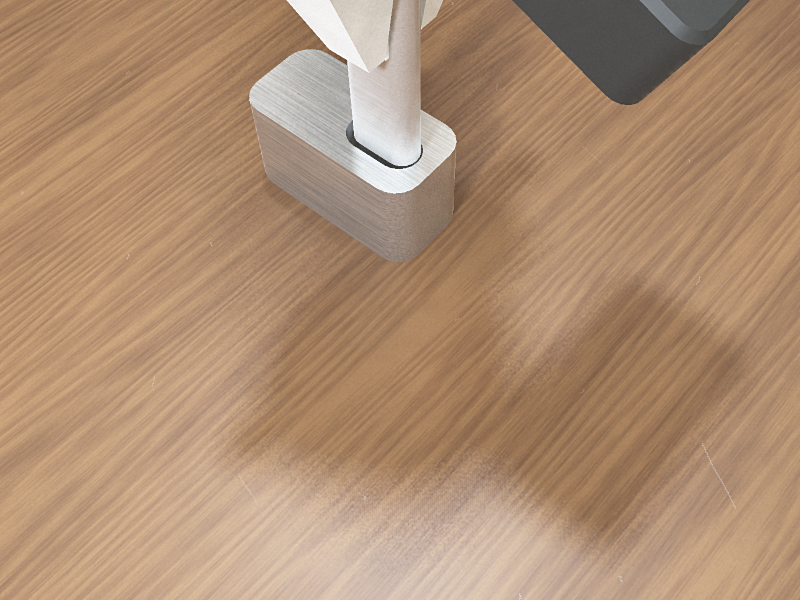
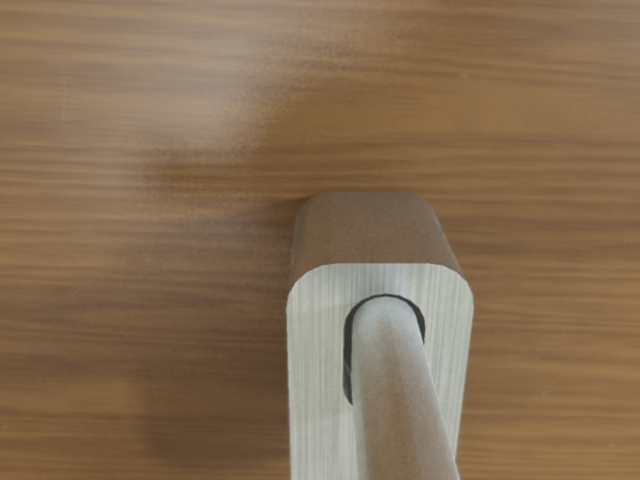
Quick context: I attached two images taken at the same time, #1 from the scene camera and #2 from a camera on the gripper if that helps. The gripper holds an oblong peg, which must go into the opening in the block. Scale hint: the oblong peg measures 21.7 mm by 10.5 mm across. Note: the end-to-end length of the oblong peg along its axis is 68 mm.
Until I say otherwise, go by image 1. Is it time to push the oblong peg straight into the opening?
Yes. It's lined up and straight, so guide it straight in.

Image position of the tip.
[387, 142]

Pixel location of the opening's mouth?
[384, 141]

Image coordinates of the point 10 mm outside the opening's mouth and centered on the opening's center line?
[382, 116]

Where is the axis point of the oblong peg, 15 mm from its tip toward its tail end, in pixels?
[385, 105]

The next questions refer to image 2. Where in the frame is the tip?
[382, 352]

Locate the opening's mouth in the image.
[383, 357]

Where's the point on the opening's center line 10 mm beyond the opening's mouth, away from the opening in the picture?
[389, 395]

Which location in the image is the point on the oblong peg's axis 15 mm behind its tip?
[392, 413]

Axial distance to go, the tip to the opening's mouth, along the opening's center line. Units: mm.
0.2 mm

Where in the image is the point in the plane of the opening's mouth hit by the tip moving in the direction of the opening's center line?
[382, 352]

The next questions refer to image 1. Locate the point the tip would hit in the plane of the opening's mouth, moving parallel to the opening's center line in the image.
[387, 142]

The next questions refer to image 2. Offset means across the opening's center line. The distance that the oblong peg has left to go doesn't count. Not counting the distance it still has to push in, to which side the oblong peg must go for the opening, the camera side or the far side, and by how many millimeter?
To the far side, 1.1 mm.
